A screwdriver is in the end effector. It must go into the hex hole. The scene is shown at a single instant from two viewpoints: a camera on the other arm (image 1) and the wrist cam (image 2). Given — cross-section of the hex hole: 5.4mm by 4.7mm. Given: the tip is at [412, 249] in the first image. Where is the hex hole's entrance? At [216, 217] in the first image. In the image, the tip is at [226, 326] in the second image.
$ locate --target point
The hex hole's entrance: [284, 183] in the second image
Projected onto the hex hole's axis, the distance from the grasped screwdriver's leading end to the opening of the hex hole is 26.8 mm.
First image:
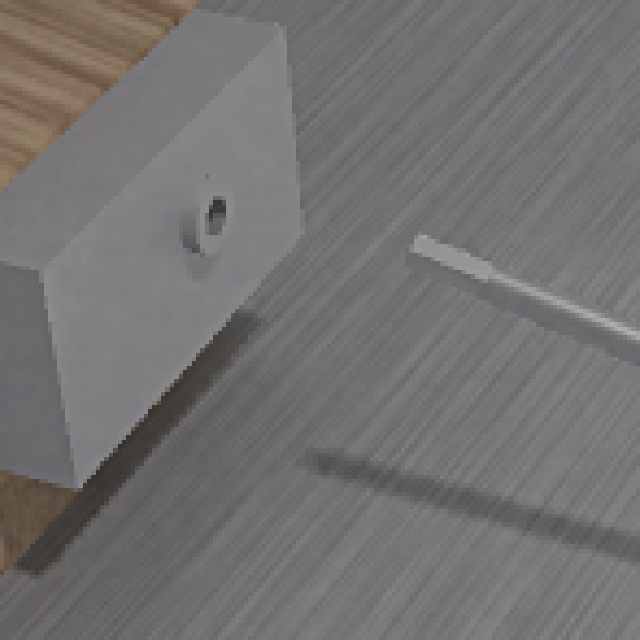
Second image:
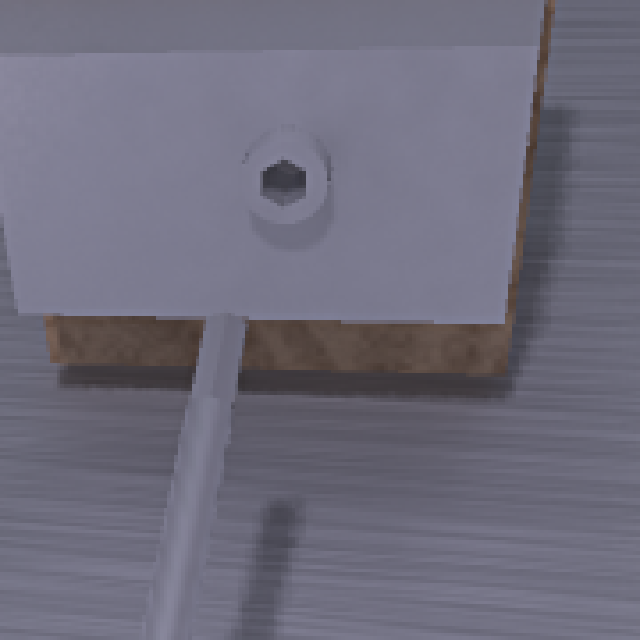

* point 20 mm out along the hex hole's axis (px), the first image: [366, 251]
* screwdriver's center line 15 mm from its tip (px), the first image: [530, 299]
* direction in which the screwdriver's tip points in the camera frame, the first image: [-0.89, -0.40, 0.20]
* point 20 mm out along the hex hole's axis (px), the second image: [254, 307]
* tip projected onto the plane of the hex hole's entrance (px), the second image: [268, 156]
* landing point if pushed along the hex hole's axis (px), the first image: [207, 202]

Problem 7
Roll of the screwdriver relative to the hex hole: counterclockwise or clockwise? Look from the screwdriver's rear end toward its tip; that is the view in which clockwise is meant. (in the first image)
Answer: clockwise

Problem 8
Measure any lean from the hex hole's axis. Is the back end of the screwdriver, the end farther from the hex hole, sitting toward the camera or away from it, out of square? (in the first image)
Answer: Away from it

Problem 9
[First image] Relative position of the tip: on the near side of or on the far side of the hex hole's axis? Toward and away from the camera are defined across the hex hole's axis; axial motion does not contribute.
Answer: near side

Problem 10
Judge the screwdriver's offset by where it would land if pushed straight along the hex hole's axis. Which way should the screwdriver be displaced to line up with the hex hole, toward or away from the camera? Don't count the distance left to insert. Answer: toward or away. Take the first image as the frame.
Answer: away

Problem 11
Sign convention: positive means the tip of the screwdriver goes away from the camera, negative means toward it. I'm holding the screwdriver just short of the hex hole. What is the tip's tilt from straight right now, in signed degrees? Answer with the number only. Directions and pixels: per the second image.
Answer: -11.4

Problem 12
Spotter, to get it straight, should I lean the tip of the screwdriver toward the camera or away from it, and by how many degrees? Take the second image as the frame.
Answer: Away from the camera, 11.4°

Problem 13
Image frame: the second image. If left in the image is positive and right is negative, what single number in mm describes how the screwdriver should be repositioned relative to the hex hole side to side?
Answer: -2 mm

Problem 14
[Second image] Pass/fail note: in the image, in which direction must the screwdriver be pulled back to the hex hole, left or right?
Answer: Right
